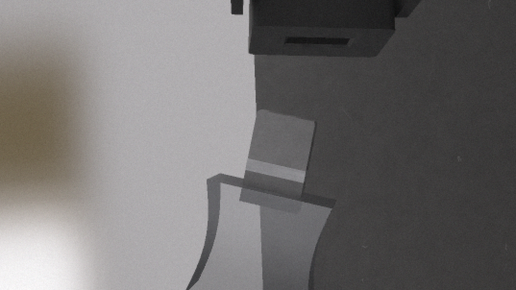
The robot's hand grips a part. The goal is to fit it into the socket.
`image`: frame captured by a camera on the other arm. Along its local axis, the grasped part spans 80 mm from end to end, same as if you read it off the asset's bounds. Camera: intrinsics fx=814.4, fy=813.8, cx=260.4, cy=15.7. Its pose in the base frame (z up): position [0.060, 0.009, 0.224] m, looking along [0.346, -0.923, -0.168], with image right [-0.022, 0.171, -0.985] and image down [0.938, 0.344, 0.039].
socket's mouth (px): (318, 42)
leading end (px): (288, 115)
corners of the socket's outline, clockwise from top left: (288, 37), (351, 39), (346, 47), (285, 46)
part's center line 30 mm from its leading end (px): (256, 273)
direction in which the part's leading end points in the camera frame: [0.20, -0.98, 0.06]
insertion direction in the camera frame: [0.01, -0.95, 0.30]
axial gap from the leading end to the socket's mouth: 16 mm
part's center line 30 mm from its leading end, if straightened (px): (288, 282)
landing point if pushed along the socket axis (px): (287, 31)
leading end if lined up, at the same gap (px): (319, 122)
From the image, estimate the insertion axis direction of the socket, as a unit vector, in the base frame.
[-0.79, -0.61, -0.10]
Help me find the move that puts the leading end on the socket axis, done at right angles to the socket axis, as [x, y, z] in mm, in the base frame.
[4.5, -4.7, -7.4]
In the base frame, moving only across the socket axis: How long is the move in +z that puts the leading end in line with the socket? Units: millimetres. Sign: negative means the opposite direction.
-7
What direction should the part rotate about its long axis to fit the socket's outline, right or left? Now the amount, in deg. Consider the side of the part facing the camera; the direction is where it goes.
right, 12°
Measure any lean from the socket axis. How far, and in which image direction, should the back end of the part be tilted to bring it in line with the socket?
12° to the right
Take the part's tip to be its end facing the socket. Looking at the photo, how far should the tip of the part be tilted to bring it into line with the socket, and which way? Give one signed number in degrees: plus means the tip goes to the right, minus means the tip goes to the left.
-12°
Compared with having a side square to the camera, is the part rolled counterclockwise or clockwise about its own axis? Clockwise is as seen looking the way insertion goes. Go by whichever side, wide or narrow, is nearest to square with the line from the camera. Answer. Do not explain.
counterclockwise
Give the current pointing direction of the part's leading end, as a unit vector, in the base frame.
[-0.90, -0.35, -0.24]
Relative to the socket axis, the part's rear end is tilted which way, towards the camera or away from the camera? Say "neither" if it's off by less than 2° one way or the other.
away
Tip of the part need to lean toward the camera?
No
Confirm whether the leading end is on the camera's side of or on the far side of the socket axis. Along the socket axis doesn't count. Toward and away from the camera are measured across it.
camera's side
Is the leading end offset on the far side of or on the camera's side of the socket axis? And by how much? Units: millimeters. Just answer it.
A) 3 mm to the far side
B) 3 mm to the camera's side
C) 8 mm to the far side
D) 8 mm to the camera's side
D
